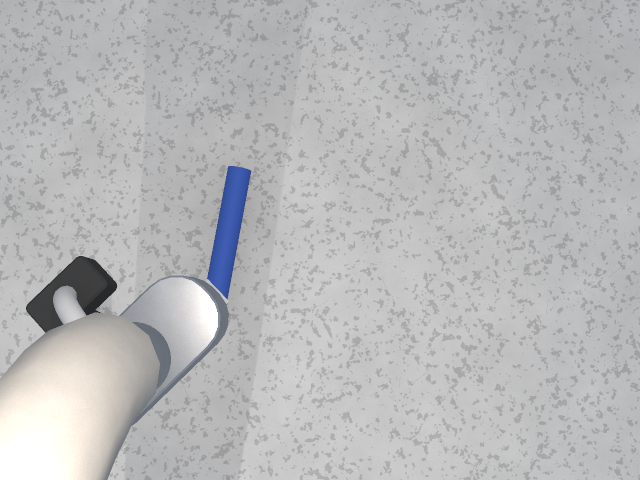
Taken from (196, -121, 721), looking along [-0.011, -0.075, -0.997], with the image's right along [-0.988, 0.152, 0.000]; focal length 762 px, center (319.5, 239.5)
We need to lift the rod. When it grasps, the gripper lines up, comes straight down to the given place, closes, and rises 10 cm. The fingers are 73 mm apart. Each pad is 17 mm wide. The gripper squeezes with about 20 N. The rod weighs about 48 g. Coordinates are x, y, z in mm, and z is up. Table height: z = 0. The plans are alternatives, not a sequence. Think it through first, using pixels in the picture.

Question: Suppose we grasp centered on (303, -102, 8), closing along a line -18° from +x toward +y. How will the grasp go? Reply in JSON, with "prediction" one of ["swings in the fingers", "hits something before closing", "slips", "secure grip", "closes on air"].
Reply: Open fingertips: (171, 328) and (248, 342)
Their height above the table: 8 mm
Way in: clear.
Between the pads: nothing. They close 10 mm to the side of it.
Answer: {"prediction": "closes on air"}

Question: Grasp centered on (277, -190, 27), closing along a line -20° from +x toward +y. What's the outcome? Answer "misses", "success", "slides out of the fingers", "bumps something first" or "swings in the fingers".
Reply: Open fingertips: (182, 229) and (260, 245)
Their height above the table: 27 mm
Way in: clear.
Between the pads: nothing. They close 5 mm short of it.
Answer: misses

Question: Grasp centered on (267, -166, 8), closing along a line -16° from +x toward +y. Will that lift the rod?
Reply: Open fingertips: (198, 256) and (276, 266)
Their height above the table: 8 mm
Way in: clear.
The fingers overlap it by 14 mm from their tips.
Width at the pads: 22 mm
Once gripped, the pads press on it head-on.
Weight: about 48 g
Center of mass: (226, 241), 17 mm horizontally from the middle of where it's gripped
The pads can hold that.
Answer: Yes

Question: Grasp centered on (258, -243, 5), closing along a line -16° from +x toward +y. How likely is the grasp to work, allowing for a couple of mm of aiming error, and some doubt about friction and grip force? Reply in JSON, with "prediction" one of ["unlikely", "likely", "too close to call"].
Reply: Open fingertips: (197, 175) and (273, 185)
Their height above the table: 5 mm
Way in: clear.
The fingers overlap it by 17 mm from their tips.
Width at the pads: 22 mm
Once gripped, the pads press on it head-on.
Weight: about 48 g
Center of mass: (226, 241), 59 mm horizontally from the middle of where it's gripped
The pads can hold that.
Answer: {"prediction": "likely"}

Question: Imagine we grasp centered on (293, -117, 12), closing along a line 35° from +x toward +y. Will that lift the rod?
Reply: Open fingertips: (189, 346) and (246, 290)
Their height above the table: 12 mm
Way in: clear.
The fingers overlap it by 10 mm from their tips.
They meet a corner or a slope.
That's too steep for friction to hold.
Answer: No
